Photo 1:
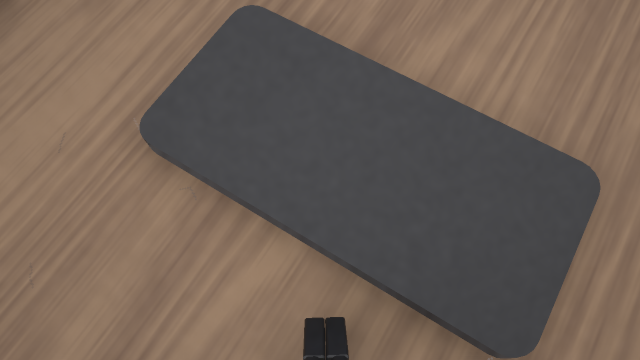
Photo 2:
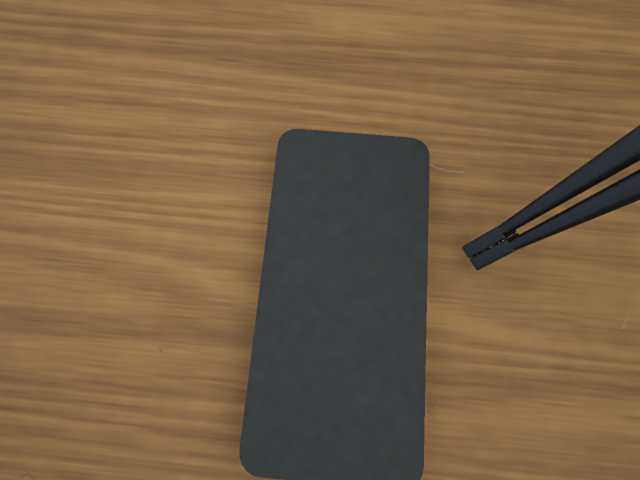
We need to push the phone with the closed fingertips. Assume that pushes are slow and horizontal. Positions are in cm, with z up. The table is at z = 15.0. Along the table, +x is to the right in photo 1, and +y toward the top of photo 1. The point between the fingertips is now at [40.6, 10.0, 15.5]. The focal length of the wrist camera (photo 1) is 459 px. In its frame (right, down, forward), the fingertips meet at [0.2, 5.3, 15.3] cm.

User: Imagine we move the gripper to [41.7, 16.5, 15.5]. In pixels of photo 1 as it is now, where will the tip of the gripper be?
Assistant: [351, 160]

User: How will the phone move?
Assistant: It slides along with almost no turn.

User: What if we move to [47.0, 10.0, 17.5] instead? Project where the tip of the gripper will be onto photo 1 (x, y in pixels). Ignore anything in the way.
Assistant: [545, 333]

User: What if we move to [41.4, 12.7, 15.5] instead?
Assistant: [347, 256]
